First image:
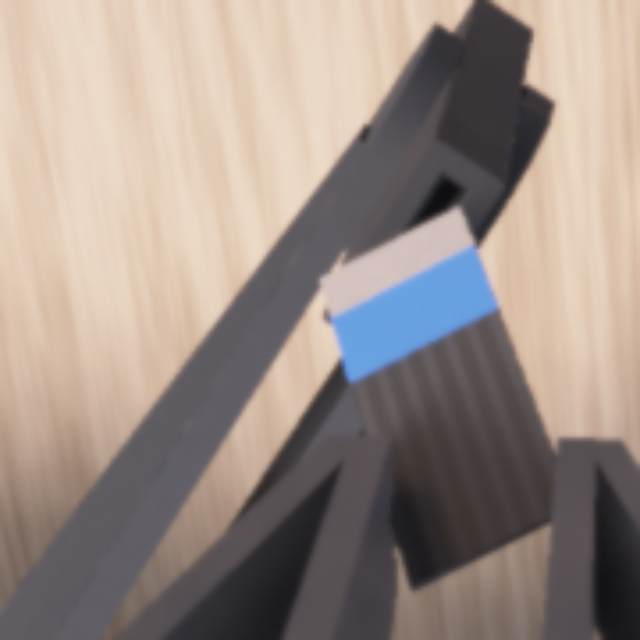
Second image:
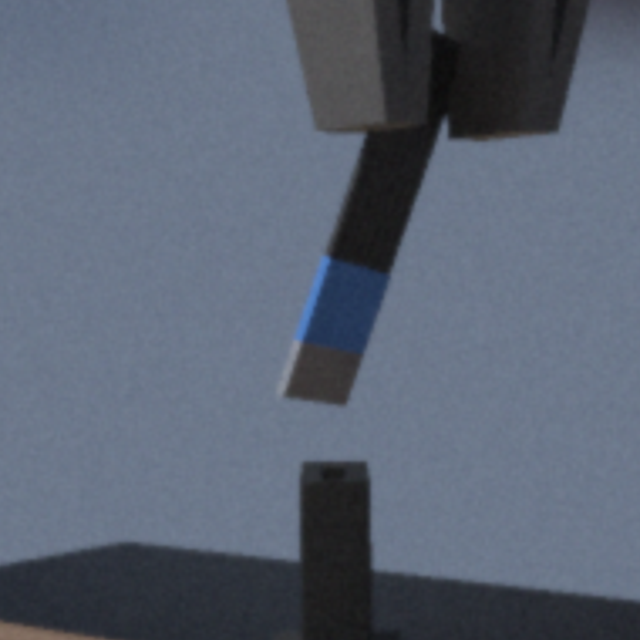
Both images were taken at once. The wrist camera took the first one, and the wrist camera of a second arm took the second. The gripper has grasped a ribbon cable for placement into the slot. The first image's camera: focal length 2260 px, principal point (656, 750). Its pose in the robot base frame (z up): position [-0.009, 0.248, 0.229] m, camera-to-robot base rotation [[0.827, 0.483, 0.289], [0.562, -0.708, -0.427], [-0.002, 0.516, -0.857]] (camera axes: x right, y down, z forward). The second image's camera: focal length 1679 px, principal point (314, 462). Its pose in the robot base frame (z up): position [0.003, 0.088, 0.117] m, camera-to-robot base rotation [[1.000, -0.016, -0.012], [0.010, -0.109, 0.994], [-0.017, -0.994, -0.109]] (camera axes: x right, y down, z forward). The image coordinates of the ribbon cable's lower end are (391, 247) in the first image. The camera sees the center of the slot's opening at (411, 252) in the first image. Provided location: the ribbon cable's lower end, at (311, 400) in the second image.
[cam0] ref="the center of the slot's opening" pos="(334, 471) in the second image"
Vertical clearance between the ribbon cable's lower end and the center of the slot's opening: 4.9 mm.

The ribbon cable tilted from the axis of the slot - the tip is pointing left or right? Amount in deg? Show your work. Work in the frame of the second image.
Tip at (311, 400)
20 mm back along its center line: (405, 128)
If it were straight, that would be at (306, 113)
The difference has a component of 98.1 px right
At about 14.44 px/mm, that's 98.1 / 14.44 = 6.8 mm
Its rear end leans asin(6.8 / 20) = 20° that way, so its tip points left
Answer: 20° left
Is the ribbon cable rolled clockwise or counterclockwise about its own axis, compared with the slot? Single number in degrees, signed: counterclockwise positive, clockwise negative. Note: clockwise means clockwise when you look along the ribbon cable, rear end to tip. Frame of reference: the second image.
-32
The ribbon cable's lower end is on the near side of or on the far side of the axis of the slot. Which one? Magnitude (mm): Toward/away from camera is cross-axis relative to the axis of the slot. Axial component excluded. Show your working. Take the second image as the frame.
The second image: tip at (311, 400), slot at (334, 471)
The first image: tip at (391, 247), slot at (411, 252)
Let g be the gap along the axis, d the offset away from the second image's camera, and s the offset to the right in the second image
s ≈ -1.5 mm
In the second image it looks 5.0 mm out along the axis: 0.99 g + 0.11 d = 5.0
In the first image it looks 0.1 mm out along the axis: 0.33 g - 0.91 d + 0.25 s = 0.1
Solving: g = 4.9 mm, d = 1.3 mm
Answer: 1.3 mm to the far side
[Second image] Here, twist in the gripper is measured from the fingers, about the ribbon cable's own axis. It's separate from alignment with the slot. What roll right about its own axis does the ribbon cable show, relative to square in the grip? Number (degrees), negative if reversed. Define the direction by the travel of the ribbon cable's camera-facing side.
23
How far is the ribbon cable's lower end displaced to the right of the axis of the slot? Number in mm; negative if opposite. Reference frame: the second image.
-1.5
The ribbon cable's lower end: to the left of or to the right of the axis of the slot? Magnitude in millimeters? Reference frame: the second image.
1.5 mm left
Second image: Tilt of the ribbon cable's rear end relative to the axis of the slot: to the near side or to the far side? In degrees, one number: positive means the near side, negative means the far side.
3
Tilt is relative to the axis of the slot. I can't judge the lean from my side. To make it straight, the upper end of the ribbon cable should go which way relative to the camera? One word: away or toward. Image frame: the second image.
away
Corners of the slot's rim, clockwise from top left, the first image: (443, 177), (466, 192), (380, 325), (358, 311)
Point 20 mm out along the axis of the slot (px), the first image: (373, 384)
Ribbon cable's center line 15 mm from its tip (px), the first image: (444, 403)
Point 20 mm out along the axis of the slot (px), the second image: (330, 183)
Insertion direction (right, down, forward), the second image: [0.02, 0.99, 0.11]
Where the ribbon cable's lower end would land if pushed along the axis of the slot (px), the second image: (312, 469)
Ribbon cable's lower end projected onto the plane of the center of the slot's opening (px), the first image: (400, 218)
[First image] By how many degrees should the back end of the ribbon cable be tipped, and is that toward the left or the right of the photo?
19°, toward the left.
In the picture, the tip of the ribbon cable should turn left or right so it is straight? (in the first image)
right
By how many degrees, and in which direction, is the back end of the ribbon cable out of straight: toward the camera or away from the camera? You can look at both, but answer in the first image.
8°, away from the camera
